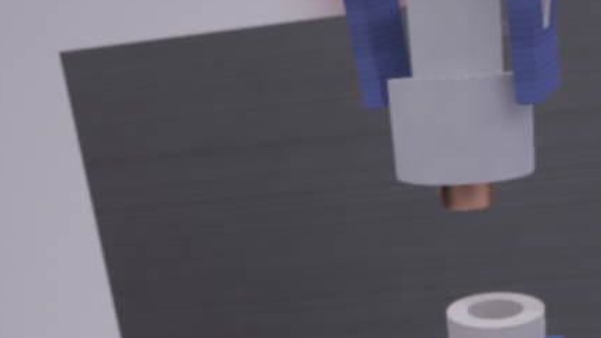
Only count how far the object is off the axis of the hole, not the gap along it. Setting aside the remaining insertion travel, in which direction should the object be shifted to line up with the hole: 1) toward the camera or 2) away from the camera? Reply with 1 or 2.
1
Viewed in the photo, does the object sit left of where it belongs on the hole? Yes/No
Yes
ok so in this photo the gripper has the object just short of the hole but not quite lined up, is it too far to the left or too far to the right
too far to the left
